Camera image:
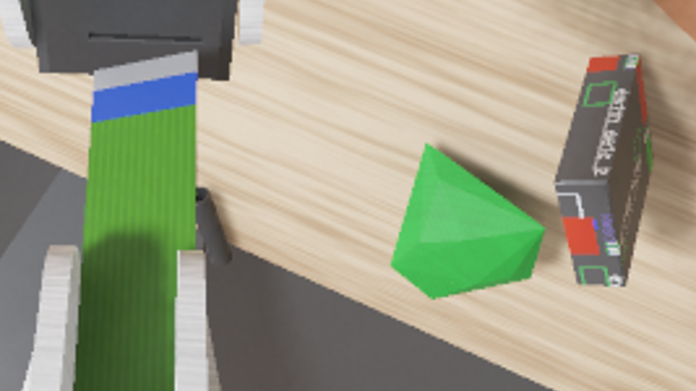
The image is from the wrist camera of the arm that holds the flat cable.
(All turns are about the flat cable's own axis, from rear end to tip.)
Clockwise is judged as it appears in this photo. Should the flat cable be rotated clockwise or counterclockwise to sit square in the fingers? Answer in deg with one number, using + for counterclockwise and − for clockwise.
-19
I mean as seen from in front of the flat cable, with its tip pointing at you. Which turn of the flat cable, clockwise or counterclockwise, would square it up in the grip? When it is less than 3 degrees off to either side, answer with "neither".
counterclockwise
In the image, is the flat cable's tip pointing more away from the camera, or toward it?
away
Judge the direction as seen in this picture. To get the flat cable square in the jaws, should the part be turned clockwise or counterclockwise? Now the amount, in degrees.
clockwise, 19 degrees
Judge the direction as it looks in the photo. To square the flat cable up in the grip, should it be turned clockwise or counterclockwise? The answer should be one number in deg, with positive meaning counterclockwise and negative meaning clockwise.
-19
